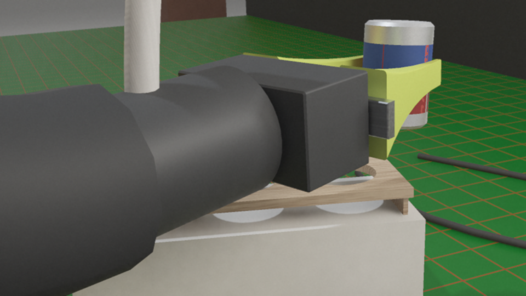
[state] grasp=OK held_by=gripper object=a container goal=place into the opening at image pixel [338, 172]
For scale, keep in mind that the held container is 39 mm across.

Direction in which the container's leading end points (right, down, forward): [-0.02, 0.97, 0.23]
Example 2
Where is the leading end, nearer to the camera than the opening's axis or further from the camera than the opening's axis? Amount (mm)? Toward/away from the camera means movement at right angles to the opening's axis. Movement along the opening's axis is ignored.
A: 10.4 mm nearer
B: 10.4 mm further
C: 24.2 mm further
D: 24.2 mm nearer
D
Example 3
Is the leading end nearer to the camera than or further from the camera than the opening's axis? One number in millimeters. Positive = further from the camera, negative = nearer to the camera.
-24.2
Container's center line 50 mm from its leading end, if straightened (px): (394, 38)
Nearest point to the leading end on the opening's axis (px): (338, 113)
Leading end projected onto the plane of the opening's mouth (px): (391, 186)
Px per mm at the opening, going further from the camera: 0.5
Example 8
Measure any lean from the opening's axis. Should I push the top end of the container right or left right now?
Left
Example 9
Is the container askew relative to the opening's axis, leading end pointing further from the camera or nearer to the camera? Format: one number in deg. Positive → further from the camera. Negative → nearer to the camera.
-5
